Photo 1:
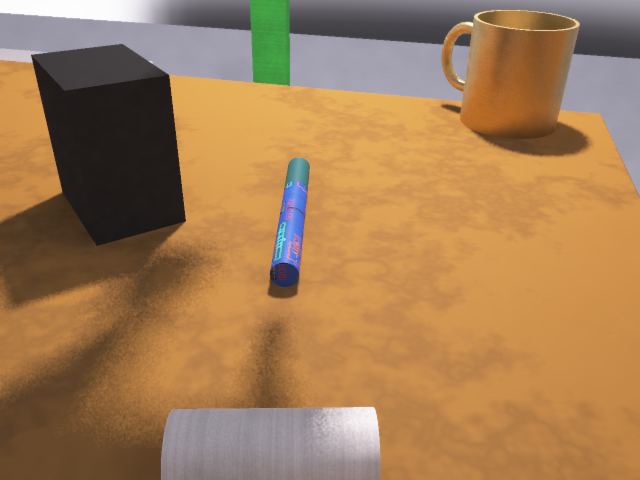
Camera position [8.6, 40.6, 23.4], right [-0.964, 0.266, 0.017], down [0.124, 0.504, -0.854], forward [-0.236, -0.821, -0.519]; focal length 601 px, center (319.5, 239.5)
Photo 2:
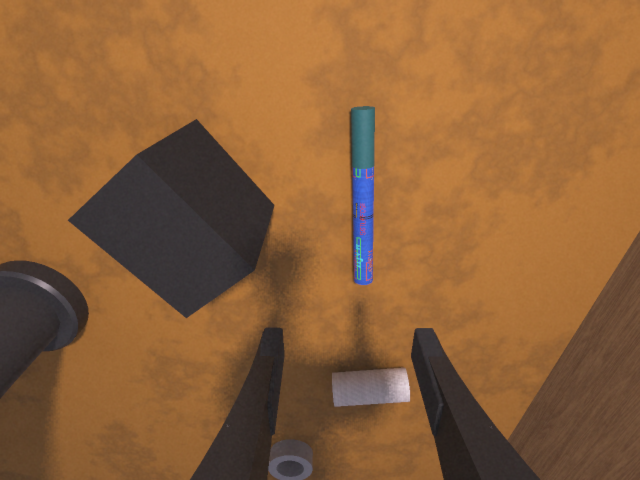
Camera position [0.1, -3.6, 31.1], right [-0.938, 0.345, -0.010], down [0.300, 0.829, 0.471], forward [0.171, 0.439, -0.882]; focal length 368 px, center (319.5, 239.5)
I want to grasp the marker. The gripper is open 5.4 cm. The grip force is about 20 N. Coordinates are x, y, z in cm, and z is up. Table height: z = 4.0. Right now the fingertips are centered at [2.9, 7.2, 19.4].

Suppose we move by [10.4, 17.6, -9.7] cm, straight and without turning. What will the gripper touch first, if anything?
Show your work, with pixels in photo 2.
Path of the gripper's tip: [348, 342] to [293, 432]
Height above the table: 15.4 cm to 5.7 cm
Nothing is in the way.
Answer: Nothing
